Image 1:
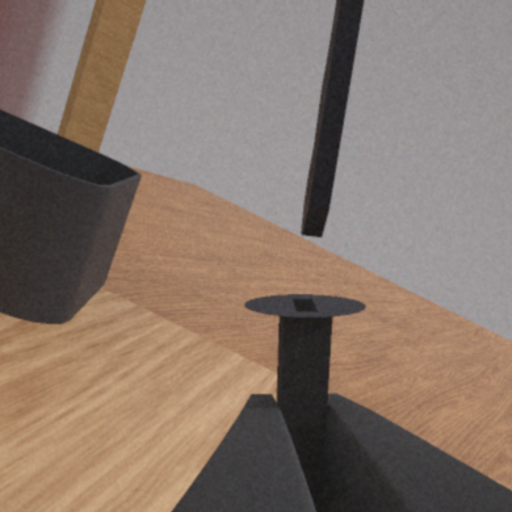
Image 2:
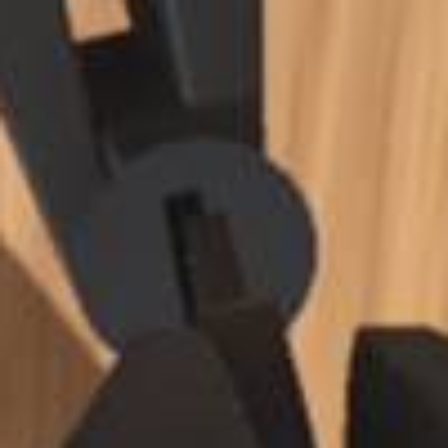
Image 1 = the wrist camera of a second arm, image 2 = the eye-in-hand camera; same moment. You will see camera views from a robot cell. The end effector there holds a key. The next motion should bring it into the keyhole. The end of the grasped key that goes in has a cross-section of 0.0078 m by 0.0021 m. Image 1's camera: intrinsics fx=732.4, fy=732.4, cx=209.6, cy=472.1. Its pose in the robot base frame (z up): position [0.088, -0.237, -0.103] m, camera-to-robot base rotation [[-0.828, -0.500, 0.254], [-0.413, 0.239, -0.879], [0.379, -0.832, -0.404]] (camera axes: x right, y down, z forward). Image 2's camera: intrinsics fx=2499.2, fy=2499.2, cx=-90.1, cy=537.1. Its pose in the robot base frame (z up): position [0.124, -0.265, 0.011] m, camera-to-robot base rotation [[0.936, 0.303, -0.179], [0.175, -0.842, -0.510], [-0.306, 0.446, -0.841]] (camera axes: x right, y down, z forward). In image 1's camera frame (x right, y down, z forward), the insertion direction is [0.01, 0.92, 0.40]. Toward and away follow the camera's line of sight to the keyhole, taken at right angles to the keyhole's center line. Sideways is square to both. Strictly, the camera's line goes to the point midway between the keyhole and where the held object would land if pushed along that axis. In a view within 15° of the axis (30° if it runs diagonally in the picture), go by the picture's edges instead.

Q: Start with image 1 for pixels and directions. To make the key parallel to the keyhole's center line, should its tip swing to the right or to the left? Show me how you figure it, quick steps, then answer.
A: Tip at x=311, y=235
20 mm back along its center line: x=345, y=19
If it were straight, that would be at x=321, y=18
The difference has a component of 24.4 px to the right
At about 10.51 px/mm, that's 24.4 / 10.51 = 2.3 mm
Its tail end leans asin(2.3 / 20) = 7° that way, so its tip points to the left
Answer: right

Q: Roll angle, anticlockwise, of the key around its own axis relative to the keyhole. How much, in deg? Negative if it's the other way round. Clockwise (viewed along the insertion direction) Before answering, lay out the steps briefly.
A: Across its tip, its midline runs from x=301, y=234 to x=321, y=236
Matched to the keyhole, that would run from x=301, y=234 to x=321, y=236
So it's rolled about 0°
Answer: 0

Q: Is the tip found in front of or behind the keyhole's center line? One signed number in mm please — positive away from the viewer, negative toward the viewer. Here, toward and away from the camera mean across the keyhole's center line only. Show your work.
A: Image 1: tip at x=311, y=235, keyhole at x=304, y=305
Image 2: tip at x=212, y=266, keyhole at x=195, y=260
Let g be the gap along the axis, d the offset away from image 1's camera, and s the offset to the right in image 1
s ≈ 0.4 mm
In image 1 it looks 7.3 mm out along the axis: 0.98 g + 0.19 d = 7.3
In image 2 it looks 0.7 mm out along the axis: 0.36 g + 0.85 d - 0.38 s = 0.7
Solving: g = 7.9 mm, d = -2.3 mm
Answer: -2.3
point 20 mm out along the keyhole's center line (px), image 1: x=313, y=110
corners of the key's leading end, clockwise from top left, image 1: x=300, y=233, x=320, y=235, x=322, y=237, x=302, y=235
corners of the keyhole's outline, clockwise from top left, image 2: x=161, y=197, x=204, y=186, x=228, y=322, x=187, y=332
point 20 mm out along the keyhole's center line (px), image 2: x=272, y=387
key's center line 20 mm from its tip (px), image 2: x=246, y=414
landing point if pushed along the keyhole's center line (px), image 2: x=185, y=222
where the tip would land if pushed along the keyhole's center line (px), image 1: x=307, y=309
